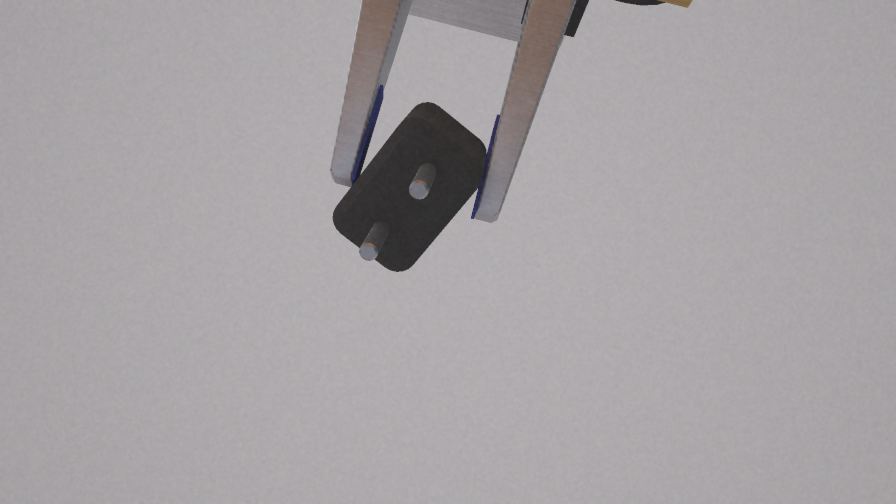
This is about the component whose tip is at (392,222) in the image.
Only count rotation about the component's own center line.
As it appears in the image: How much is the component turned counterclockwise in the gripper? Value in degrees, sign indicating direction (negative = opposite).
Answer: -24.9

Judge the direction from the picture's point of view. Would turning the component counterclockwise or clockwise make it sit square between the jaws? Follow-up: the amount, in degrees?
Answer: 24.9 degrees counterclockwise
